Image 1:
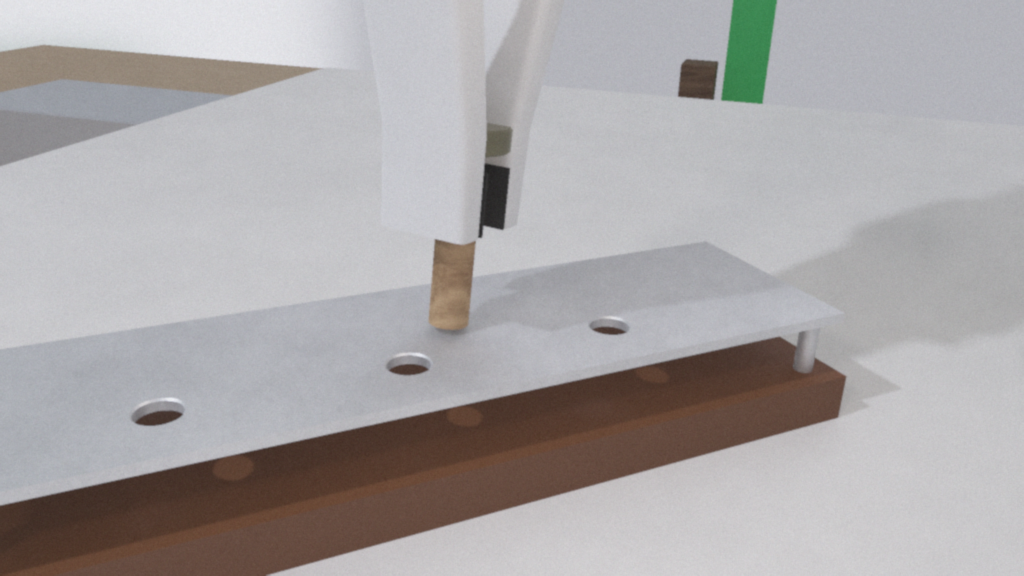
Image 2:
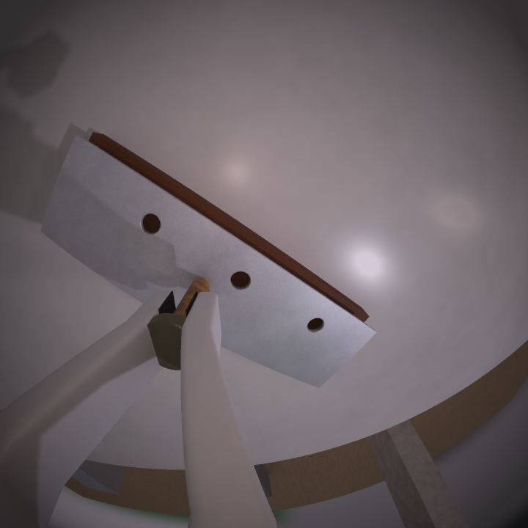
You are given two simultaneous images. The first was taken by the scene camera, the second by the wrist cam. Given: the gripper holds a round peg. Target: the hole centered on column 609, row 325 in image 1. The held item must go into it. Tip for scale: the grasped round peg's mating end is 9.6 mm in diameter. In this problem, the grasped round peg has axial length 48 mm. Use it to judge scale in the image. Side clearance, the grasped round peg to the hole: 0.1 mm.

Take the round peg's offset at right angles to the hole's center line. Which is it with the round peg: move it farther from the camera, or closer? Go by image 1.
Move it farther from the camera, 5.5 mm.

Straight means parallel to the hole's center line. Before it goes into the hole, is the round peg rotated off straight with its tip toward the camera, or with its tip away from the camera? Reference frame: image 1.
It's rotated with its tip toward the camera.

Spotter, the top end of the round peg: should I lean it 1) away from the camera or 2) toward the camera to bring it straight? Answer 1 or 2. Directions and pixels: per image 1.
2

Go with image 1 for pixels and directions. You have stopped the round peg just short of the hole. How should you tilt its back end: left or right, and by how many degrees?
Left, 4°

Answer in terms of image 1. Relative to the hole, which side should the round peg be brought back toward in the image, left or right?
Right
